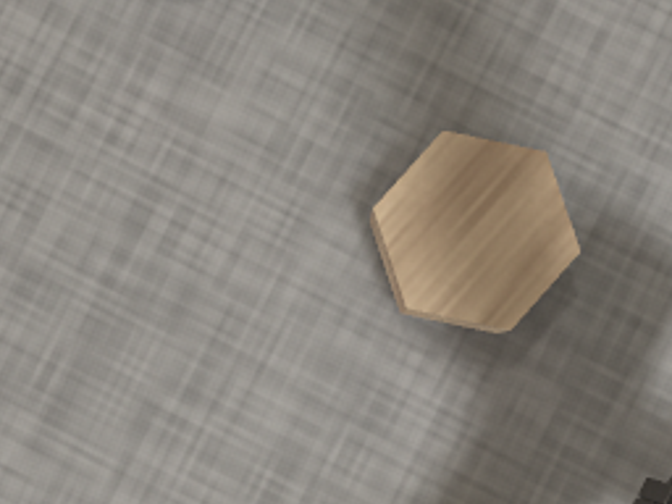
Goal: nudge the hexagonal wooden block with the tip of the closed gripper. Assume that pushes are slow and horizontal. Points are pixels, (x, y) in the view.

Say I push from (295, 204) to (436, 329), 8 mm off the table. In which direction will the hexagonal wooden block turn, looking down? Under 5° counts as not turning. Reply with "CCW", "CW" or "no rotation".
CCW
